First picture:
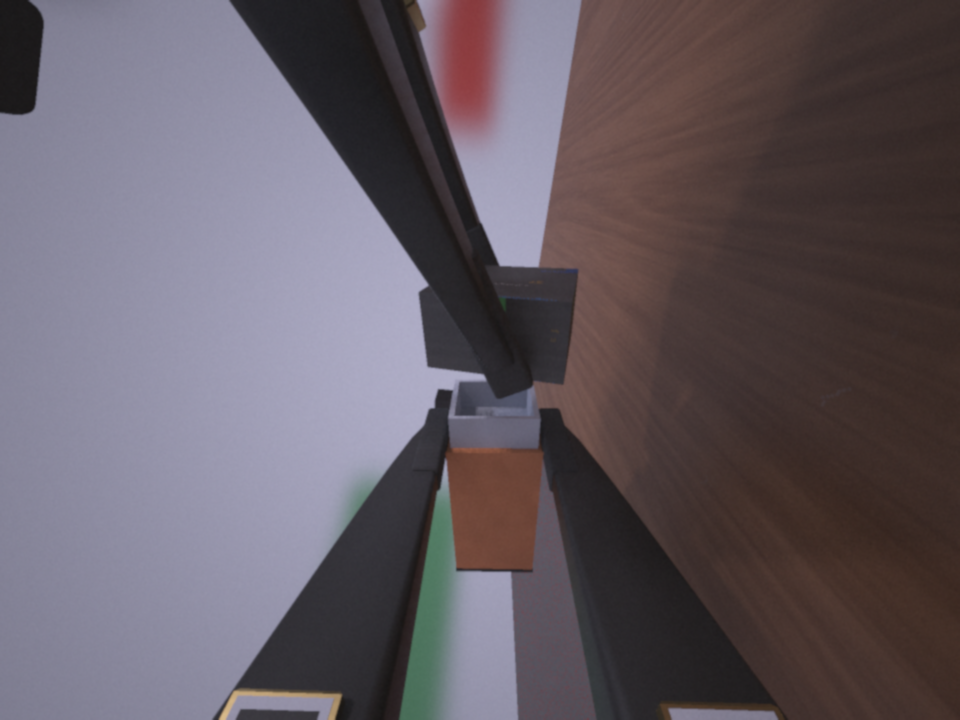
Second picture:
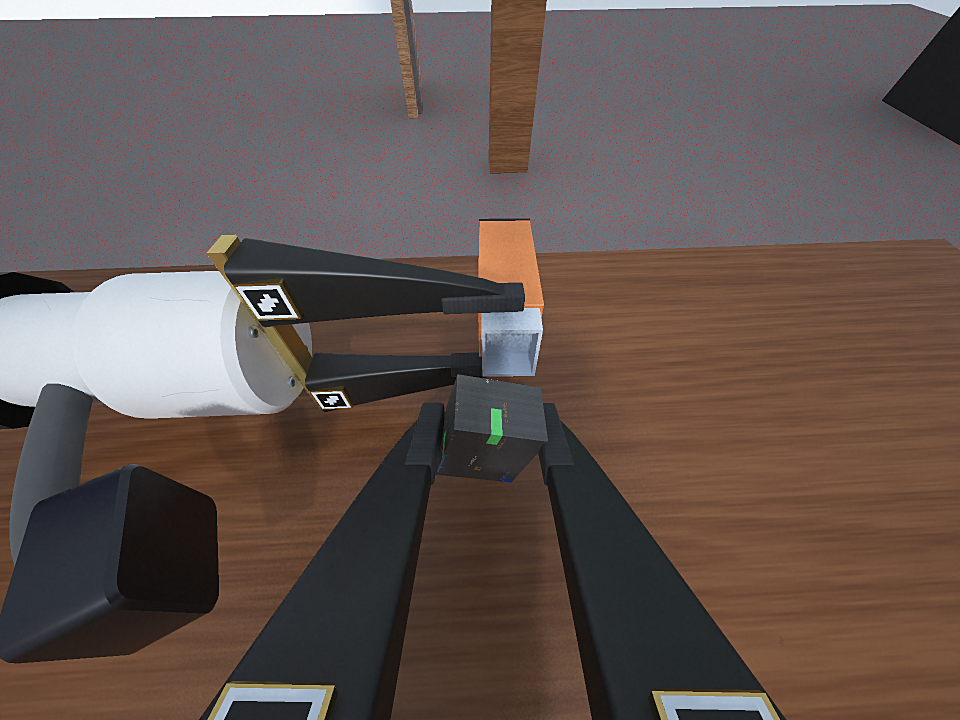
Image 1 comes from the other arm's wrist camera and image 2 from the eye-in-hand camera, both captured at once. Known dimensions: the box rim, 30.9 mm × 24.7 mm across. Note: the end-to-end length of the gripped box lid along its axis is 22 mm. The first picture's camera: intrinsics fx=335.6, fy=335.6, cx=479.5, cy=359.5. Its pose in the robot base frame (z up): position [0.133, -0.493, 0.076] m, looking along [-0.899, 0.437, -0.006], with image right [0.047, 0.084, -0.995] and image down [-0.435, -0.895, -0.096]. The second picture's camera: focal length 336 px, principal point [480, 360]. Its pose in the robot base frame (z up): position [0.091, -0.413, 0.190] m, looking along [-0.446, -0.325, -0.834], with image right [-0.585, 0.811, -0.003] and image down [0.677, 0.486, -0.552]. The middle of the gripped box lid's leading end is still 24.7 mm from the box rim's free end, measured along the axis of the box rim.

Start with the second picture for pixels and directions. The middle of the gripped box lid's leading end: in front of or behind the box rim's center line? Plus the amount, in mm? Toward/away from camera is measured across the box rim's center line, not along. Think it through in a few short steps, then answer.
The second picture: leading end at [486, 407], box rim at [510, 355]
The first picture: leading end at [505, 350], box rim at [493, 397]
Let g be the gap along the axis, d the offset away from the second picture's camera, and s the offset to the right in the second picture
s ≈ -10.6 mm
In the second picture it looks 20.3 mm out along the axis: 0.76 g + 0.65 d + 0.03 s = 20.3
In the first picture it looks 3.4 mm across the axis (right is positive): 1.0 d - 0.05 s = 3.4
Solving: g = 24.7 mm, d = 2.9 mm
Answer: behind, 2.9 mm
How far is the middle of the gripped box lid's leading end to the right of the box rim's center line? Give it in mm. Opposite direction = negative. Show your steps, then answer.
Leading end at [486, 407], box rim at [510, 355]
Gap along the axis ≈ 24.7 mm
Pushed straight on, it lands at [486, 360]
Its miss has a component of 24.2 px to the left
Scale that way ≈ 2.27 px/mm
Offset = 24.2 / 2.27 = 10.7 mm
Answer: -10.7
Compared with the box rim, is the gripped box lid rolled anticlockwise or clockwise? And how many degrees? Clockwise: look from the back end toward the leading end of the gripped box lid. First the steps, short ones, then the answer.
Across its leading end, its midline runs from [447, 402] to [523, 412]
Matched to the box rim, that would run from [447, 407] to [525, 407]
So it's rolled about 15° clockwise
Answer: clockwise, 15°
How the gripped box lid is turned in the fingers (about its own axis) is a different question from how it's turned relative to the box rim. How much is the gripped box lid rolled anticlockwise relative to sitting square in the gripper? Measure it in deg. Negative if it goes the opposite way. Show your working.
Across its leading end, its midline runs from [447, 402] to [523, 412]
Square in the fingers, that would run from [447, 407] to [525, 407]
So it's rolled about 15° clockwise
Answer: -15
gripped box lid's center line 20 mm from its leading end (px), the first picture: [505, 285]
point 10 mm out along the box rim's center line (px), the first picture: [493, 374]
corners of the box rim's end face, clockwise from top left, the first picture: [455, 379], [532, 379], [540, 418], [448, 418]
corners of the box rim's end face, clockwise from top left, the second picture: [481, 330], [543, 329], [534, 376], [482, 376]
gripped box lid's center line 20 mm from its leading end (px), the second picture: [486, 455]
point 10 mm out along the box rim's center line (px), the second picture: [511, 373]
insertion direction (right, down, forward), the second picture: [0.01, -0.77, 0.64]
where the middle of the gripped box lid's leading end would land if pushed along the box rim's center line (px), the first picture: [504, 415]
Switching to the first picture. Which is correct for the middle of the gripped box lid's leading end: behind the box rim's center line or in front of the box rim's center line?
in front
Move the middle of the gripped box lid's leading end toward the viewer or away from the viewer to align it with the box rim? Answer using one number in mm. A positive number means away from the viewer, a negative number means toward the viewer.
+10.4
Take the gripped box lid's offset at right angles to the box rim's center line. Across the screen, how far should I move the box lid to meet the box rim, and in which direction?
3.6 mm to the left
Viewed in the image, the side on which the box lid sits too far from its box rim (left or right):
Right
